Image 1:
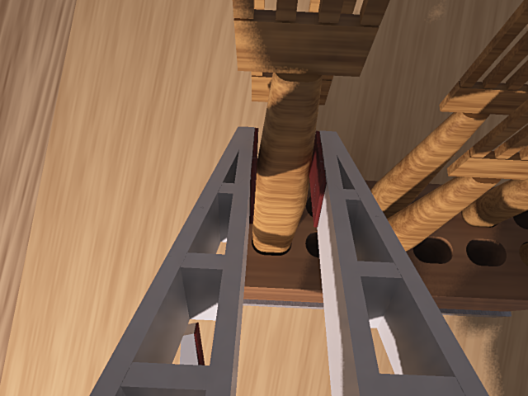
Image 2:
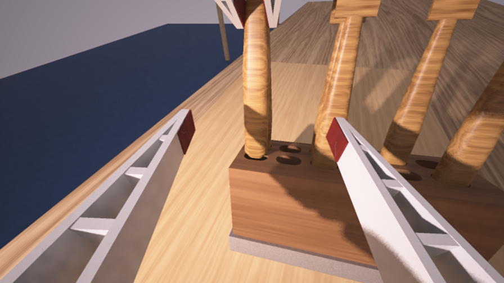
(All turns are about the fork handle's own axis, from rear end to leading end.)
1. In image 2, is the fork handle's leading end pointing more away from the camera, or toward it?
away
